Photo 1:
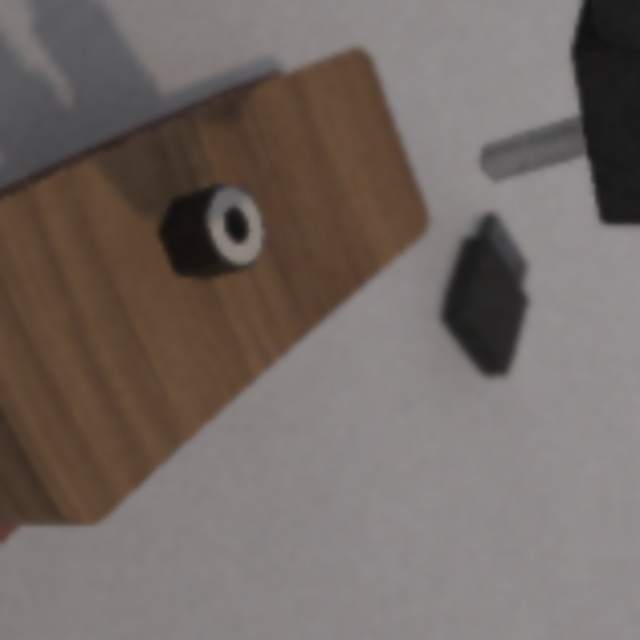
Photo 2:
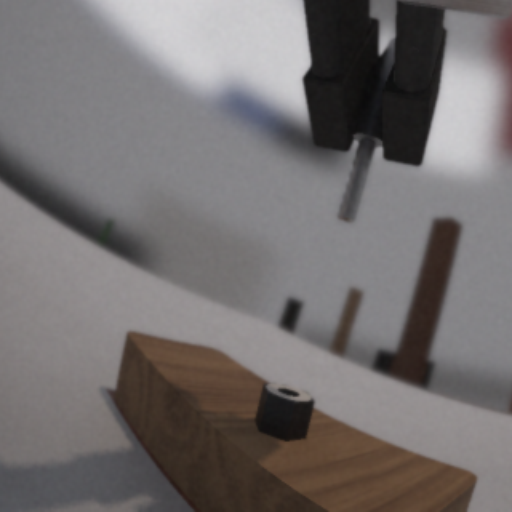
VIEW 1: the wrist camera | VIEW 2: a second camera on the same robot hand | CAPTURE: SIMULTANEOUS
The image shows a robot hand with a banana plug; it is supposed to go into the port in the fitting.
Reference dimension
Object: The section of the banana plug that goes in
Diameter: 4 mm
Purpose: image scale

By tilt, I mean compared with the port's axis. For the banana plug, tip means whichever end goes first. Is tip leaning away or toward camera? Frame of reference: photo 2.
away
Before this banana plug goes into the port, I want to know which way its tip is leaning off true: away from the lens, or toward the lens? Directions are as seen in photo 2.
Away from the lens
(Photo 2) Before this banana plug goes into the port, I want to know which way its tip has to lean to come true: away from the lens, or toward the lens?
Toward the lens
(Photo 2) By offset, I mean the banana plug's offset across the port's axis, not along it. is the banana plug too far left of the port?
no
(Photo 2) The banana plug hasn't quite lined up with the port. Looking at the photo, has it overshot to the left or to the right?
It has overshot to the right.
